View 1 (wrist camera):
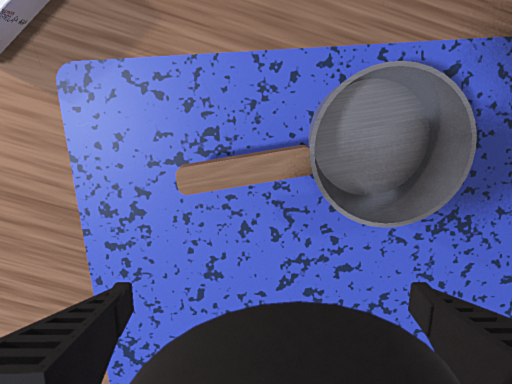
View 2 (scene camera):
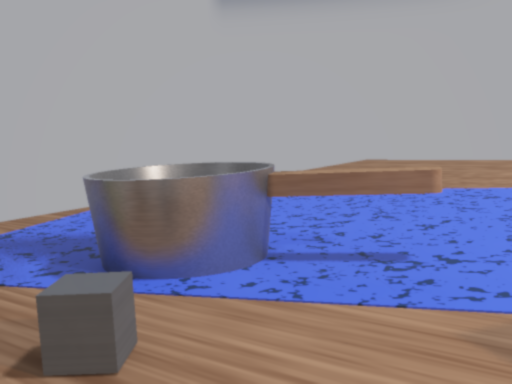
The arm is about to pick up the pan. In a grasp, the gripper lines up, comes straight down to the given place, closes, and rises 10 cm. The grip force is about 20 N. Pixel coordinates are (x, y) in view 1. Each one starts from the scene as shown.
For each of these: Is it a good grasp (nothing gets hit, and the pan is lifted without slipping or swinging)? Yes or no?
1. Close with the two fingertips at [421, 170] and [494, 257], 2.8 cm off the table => Yes
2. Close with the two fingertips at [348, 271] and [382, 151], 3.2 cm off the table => Yes
